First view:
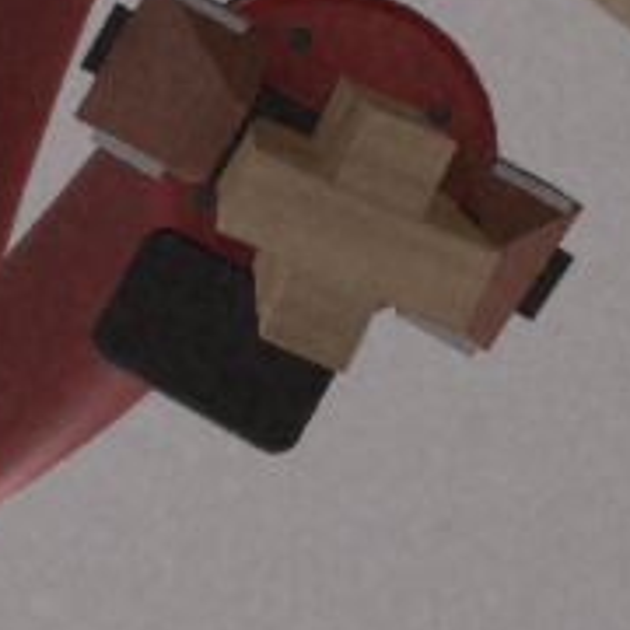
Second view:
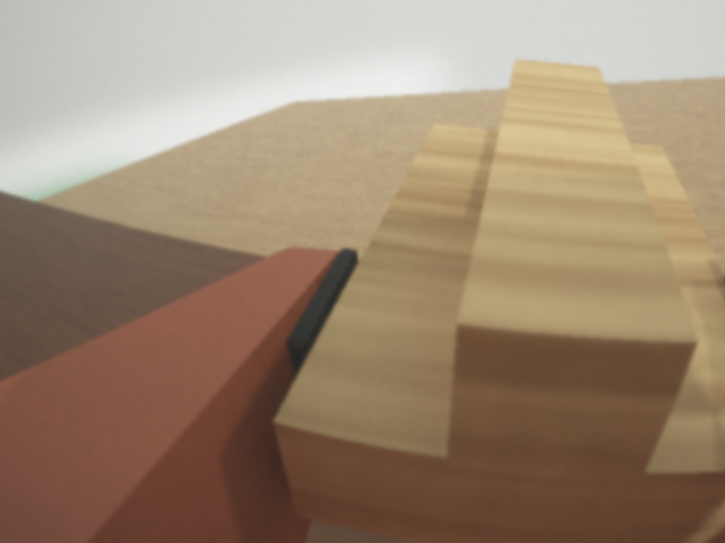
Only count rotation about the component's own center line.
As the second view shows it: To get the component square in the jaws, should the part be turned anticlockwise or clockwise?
Anticlockwise

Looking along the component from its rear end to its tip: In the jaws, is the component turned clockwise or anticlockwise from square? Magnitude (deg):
Clockwise, 6°

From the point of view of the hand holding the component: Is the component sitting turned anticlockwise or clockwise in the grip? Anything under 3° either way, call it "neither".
Clockwise

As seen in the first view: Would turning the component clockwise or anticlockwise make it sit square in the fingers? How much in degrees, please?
Clockwise, 6°
